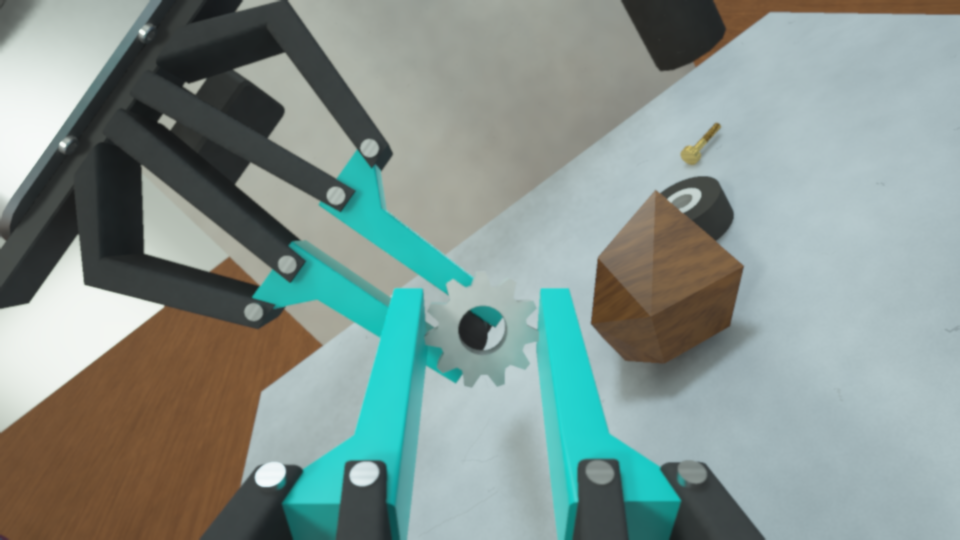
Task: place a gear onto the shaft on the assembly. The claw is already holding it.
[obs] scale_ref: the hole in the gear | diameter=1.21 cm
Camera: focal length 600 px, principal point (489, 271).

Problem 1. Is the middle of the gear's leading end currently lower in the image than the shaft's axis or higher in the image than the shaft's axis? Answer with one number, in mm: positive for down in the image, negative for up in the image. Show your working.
Leading end at (481, 326), shaft at (465, 336)
Gap along the axis ≈ 4.9 mm
Pushed straight on, it lands at (481, 324)
Its miss has a component of 11.7 px up in the image
Scale that way ≈ 3.77 px/mm
Offset = 11.7 / 3.77 = 3.1 mm
=> -3.1
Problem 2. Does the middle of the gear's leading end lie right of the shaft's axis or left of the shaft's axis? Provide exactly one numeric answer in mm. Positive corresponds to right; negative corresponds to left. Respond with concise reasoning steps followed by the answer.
Leading end at (481, 326), shaft at (465, 336)
Gap along the axis ≈ 4.9 mm
Pushed straight on, it lands at (481, 324)
Its miss has a component of 15.5 px right
Scale that way ≈ 3.78 px/mm
Offset = 15.5 / 3.78 = 4.1 mm
=> +4.1
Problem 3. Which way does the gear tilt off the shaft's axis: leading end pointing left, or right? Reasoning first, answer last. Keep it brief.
Leading end at (481, 326)
10 mm back along its center line: (483, 331)
If it were straight, that would be at (481, 331)
The difference has a component of 2.0 px right
At about 4.17 px/mm, that's 2.0 / 4.17 = 0.5 mm
Its rear end leans asin(0.5 / 10) = 3° that way, so its leading end points left
=> left
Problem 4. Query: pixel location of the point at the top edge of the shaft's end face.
(465, 314)
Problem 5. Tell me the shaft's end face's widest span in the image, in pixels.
44 px
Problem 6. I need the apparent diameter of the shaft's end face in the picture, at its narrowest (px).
44 px
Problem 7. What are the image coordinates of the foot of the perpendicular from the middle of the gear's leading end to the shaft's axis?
(465, 338)
